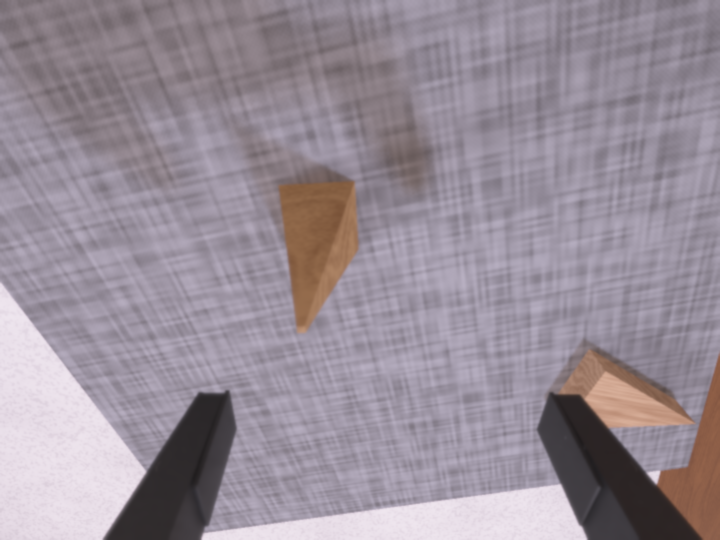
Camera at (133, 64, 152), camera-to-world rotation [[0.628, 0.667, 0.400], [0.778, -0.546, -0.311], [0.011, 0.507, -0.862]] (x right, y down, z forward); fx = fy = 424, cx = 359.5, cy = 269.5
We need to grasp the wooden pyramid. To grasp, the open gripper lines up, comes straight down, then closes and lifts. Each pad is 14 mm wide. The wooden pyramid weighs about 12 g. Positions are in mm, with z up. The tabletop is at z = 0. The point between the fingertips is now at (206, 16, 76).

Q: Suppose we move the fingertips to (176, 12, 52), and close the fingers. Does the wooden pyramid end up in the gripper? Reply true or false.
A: true
